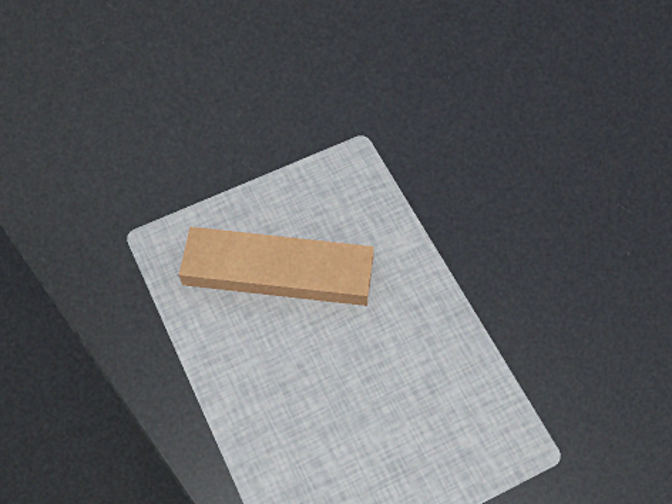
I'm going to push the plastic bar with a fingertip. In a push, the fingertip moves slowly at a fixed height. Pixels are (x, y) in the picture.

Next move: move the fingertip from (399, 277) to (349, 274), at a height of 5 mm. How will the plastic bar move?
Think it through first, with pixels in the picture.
In the picture, it goes mostly left.
The center of mass is at (277, 265).
The push's line passes through the center of mass.
Pushing left, through the center of mass, slides it with almost no turn.
Answer: It slides along with almost no turn.
